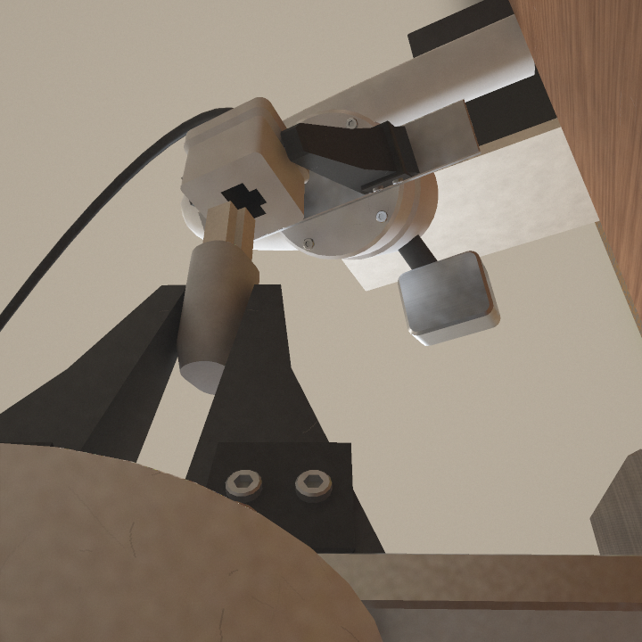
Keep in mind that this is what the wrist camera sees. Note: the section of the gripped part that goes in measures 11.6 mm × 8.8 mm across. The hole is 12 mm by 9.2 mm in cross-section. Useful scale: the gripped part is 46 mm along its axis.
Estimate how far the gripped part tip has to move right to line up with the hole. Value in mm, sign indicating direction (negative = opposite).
2.6

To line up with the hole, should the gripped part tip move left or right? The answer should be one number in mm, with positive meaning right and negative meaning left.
2.6

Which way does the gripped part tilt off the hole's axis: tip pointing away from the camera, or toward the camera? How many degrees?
2° toward

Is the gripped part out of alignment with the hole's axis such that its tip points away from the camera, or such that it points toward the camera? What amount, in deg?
2° toward

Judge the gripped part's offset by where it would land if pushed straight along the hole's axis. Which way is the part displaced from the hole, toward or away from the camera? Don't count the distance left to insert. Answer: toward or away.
toward

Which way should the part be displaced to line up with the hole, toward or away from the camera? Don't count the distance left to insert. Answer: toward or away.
away

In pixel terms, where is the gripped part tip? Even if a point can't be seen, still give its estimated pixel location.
(231, 219)

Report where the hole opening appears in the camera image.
(243, 203)

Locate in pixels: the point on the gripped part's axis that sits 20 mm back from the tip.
(224, 280)

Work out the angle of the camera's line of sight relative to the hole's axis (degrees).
41

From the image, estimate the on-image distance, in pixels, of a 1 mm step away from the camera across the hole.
2.8

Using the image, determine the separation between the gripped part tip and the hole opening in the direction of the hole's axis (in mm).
11.2

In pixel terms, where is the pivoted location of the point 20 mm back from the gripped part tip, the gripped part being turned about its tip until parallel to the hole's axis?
(224, 278)

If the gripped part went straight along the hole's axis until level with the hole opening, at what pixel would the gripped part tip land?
(235, 190)
